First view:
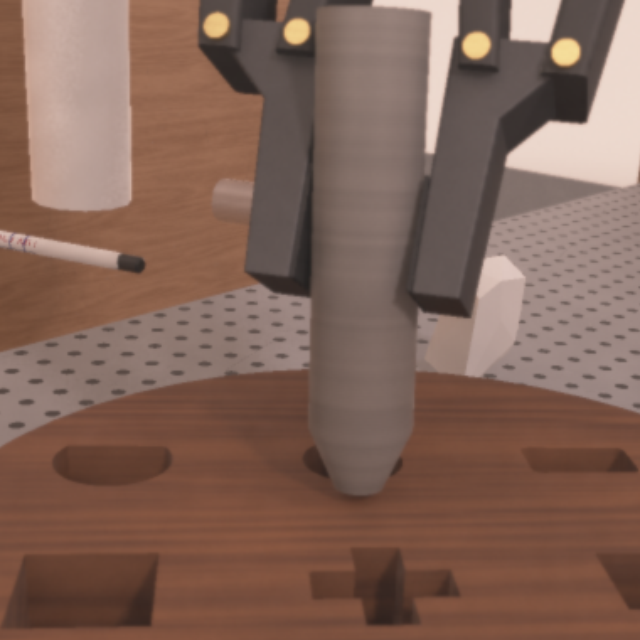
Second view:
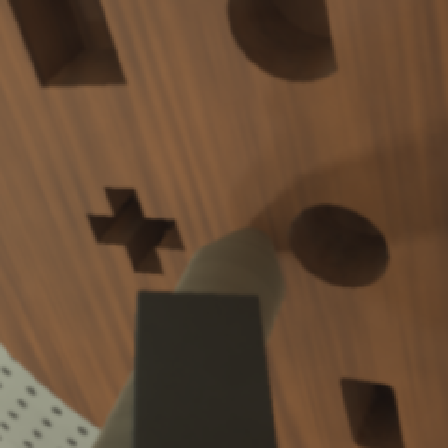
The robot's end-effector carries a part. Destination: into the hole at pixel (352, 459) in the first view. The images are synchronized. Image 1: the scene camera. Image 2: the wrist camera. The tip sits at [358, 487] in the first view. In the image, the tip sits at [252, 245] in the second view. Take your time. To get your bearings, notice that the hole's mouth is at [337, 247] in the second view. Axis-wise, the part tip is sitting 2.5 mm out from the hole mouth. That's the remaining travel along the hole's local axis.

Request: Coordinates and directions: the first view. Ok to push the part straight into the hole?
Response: No. Swing the part's tail end 7° toward the camera, pivoting on its tip. Shift the part 1 mm left and 17 mm away from the camera. Then push it straight in.

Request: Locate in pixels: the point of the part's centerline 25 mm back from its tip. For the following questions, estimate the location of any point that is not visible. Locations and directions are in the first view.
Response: [362, 358]

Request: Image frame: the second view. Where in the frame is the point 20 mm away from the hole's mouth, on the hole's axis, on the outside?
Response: [302, 314]

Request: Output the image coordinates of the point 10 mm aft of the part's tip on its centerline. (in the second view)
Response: [238, 275]

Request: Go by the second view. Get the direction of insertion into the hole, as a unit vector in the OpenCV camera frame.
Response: [0.45, -0.57, 0.69]

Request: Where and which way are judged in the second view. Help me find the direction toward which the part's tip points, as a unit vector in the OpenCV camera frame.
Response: [0.34, -0.57, 0.75]

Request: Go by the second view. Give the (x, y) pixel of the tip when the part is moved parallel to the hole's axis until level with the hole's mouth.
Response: [256, 237]

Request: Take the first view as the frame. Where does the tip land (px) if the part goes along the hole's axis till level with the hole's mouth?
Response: [357, 498]

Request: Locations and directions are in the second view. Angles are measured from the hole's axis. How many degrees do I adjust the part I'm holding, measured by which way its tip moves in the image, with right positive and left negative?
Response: 6°

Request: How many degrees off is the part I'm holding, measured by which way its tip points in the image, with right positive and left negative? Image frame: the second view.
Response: -6°

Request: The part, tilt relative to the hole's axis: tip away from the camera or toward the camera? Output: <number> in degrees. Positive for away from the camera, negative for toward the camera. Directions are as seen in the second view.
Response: 4

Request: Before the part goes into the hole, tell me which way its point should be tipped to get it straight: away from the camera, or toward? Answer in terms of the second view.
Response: Toward
